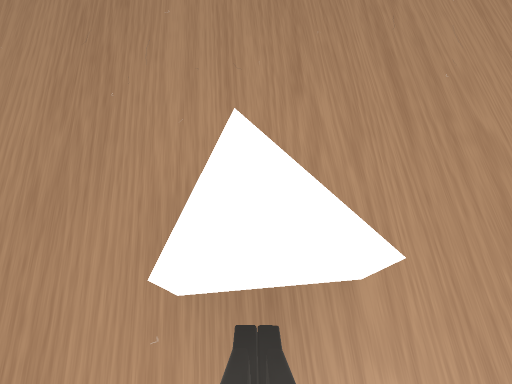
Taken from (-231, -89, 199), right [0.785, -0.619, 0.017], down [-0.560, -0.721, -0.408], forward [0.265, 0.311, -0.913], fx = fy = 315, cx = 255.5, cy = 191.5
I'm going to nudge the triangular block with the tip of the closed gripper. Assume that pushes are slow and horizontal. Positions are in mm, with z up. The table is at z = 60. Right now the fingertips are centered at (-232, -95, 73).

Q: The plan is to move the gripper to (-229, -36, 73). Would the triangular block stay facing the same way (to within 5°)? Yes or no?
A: No

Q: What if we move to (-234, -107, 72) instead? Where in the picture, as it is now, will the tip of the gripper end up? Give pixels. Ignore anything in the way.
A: (273, 381)

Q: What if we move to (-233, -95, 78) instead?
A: (256, 352)
